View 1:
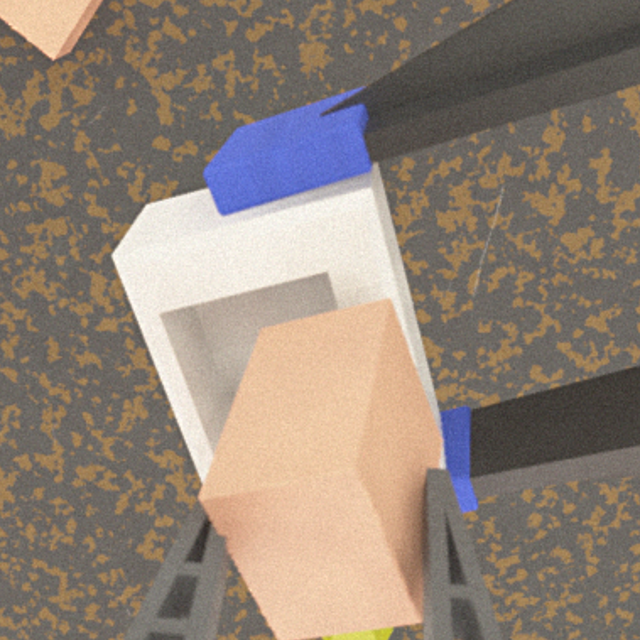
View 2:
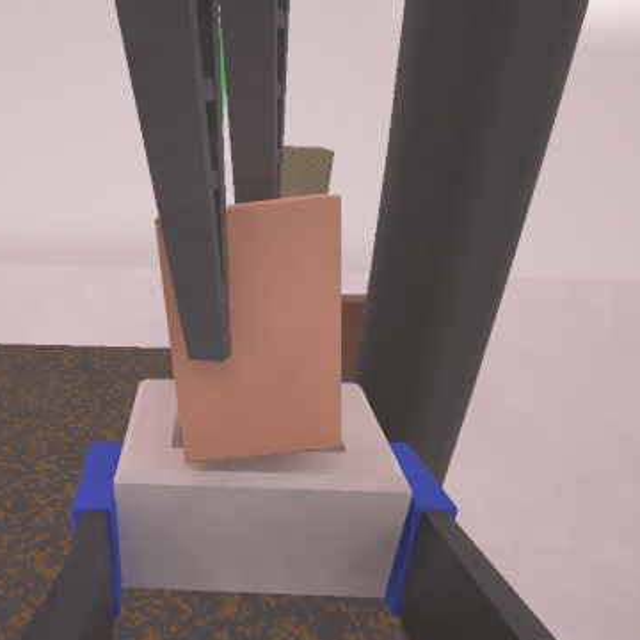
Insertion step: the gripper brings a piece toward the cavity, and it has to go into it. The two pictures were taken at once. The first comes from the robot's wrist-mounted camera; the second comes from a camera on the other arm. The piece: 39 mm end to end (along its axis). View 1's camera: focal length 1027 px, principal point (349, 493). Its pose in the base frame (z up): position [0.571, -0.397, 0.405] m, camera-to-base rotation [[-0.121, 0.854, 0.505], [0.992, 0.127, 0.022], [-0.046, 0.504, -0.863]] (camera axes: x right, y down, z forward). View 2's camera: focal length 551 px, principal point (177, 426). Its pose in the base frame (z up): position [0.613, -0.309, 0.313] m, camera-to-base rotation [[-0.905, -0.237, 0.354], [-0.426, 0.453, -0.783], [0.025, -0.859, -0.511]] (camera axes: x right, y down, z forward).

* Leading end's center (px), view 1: (354, 385)
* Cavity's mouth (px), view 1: (274, 388)
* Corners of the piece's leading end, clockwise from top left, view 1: (261, 327), (391, 296), (442, 439), (322, 462)
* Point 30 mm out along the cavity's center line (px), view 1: (253, 487)
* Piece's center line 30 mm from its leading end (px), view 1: (325, 513)
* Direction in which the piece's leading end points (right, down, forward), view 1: [0.13, -0.64, 0.75]
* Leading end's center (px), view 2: (254, 432)
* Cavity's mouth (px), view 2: (254, 414)
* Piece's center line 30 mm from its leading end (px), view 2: (243, 266)
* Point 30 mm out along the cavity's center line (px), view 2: (265, 271)
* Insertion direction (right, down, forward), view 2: [0.00, 0.86, 0.52]
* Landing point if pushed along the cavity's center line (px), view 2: (253, 448)
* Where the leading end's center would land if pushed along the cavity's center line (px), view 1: (355, 374)

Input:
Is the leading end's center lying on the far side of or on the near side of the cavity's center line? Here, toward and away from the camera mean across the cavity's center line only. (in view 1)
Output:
Near side

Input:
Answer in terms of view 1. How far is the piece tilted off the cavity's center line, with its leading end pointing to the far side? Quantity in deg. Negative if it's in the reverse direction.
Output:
-9.4

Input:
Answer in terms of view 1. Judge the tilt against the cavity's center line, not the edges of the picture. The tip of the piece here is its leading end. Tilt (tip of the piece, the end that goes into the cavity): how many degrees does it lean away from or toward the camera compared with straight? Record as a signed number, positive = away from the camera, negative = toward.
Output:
-9.4°

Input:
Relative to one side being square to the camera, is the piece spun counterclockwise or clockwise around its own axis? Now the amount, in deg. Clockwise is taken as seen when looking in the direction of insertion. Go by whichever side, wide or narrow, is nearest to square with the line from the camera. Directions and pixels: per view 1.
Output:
Counterclockwise, 29.8 deg

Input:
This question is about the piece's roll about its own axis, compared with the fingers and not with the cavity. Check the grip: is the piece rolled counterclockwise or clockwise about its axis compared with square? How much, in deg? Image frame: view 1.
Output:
Counterclockwise, 23.7 deg

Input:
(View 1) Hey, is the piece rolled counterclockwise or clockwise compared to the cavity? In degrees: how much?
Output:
Counterclockwise, 3.7 deg

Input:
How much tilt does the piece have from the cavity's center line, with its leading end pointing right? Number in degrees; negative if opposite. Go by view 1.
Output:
4.7

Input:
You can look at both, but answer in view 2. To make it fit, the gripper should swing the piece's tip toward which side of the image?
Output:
Left
